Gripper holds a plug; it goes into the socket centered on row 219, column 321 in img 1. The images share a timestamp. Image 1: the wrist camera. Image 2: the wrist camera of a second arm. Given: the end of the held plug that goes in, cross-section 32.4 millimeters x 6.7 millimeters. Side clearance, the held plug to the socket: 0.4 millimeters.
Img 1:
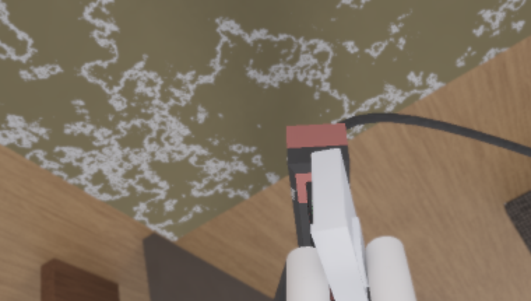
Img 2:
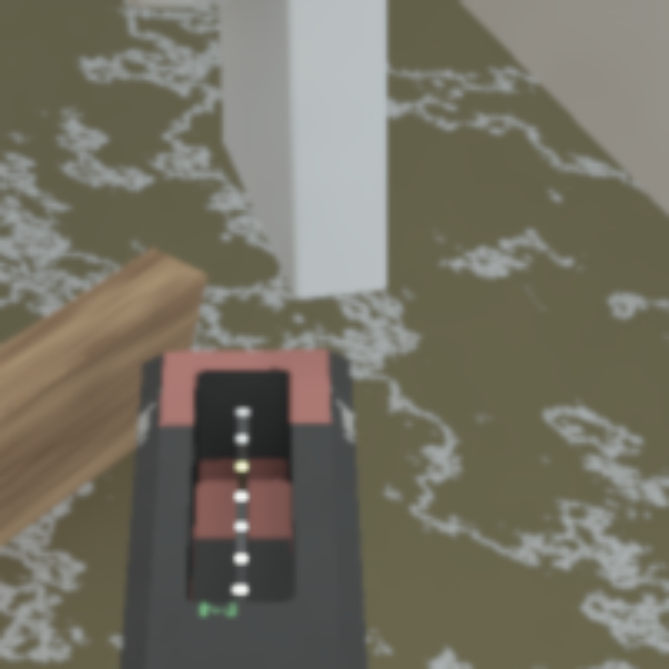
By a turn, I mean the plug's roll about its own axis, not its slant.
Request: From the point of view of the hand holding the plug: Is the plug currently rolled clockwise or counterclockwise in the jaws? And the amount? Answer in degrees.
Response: counterclockwise, 5 degrees
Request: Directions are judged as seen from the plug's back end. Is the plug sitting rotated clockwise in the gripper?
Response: no
